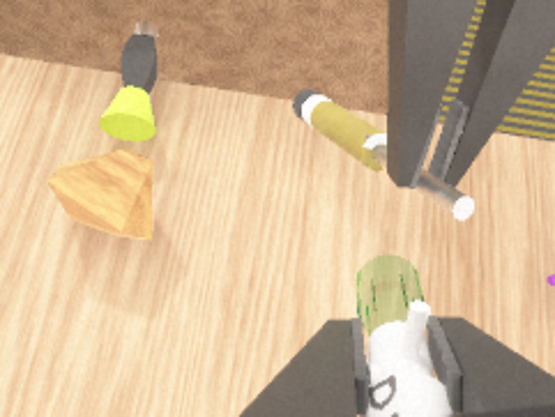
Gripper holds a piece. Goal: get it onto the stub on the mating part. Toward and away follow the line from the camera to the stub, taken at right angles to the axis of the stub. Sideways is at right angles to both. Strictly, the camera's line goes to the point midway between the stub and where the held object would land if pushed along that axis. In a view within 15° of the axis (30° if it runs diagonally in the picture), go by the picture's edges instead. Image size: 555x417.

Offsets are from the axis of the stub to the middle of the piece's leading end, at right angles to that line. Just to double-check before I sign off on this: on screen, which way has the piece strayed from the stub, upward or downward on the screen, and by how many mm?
Downward, 20.6 mm
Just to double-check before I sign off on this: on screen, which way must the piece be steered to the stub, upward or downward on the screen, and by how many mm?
Upward, 20.6 mm
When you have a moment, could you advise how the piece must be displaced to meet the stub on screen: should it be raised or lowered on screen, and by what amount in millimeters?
Raised, 20.6 mm
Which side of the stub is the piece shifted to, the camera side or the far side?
The camera side, 14.3 mm.
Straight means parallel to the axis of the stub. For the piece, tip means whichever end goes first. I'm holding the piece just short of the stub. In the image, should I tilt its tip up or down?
Down
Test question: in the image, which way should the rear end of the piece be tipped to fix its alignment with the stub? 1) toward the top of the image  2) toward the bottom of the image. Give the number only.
1
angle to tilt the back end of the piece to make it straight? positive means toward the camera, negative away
-15°
